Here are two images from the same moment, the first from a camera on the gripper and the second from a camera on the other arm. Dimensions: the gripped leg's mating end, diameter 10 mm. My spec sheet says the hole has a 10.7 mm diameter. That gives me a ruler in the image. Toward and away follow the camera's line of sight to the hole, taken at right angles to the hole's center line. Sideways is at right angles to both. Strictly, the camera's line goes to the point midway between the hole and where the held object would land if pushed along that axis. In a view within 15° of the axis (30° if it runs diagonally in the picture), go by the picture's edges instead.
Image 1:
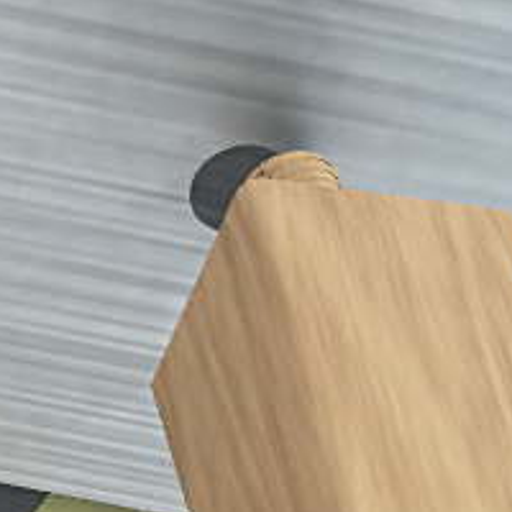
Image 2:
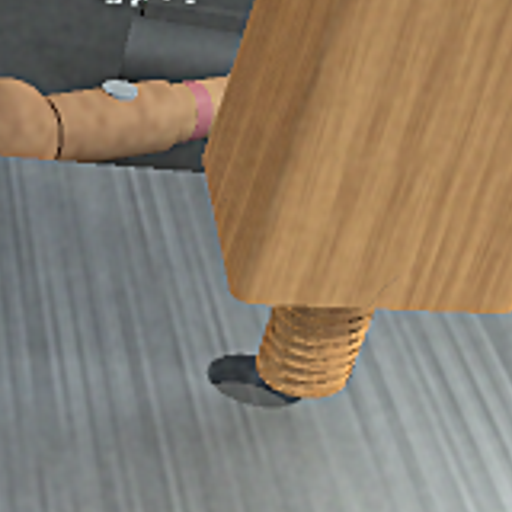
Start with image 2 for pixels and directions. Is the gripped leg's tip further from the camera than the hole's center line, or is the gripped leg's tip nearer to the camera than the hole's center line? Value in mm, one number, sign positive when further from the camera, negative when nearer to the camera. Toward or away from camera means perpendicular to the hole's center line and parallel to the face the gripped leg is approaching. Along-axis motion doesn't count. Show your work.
Image 2: leading end at [301, 371], hole at [255, 380]
Image 1: leading end at [287, 189], hole at [241, 190]
Let g be the gap along the axis, d the offset away from image 2's camera, and s the offset to the right in image 2
s ≈ 4.2 mm
In image 2 it looks 2.2 mm out along the axis: 0.86 g + 0.51 d - 0.01 s = 2.2
In image 1 it looks 1.0 mm out along the axis: 0.53 g - 0.62 d - 0.58 s = 1.0
Solving: g = 3.9 mm, d = -2.2 mm
So: -2.2
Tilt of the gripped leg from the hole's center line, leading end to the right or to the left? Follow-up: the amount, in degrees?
Right, 1 deg
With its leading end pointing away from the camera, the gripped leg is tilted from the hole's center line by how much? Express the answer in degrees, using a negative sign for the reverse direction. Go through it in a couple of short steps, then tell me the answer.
Leading end at [301, 371]
30 mm back along its center line: [385, 129]
If it were straight, that would be at [396, 111]
The difference has a component of 16.7 px nearer to the camera
At about 4.25 px/mm, that's 16.7 / 4.25 = 3.9 mm
Its back end leans asin(3.9 / 30) = 7° that way, so its leading end points further from the camera
So: 7
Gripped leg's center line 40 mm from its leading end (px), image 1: [375, 470]
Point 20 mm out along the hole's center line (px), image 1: [257, 301]
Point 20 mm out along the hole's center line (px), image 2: [311, 219]
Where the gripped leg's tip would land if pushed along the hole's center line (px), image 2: [290, 400]
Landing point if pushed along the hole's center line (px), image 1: [284, 170]
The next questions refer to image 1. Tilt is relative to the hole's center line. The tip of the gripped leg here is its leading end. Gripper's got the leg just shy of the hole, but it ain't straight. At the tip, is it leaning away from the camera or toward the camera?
Toward
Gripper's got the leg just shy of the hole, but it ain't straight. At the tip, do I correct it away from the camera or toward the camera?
Away
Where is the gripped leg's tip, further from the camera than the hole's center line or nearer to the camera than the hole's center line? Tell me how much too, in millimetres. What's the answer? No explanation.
Nearer, 1.2 mm
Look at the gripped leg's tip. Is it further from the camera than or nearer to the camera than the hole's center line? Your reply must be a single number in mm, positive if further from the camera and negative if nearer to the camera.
-1.2
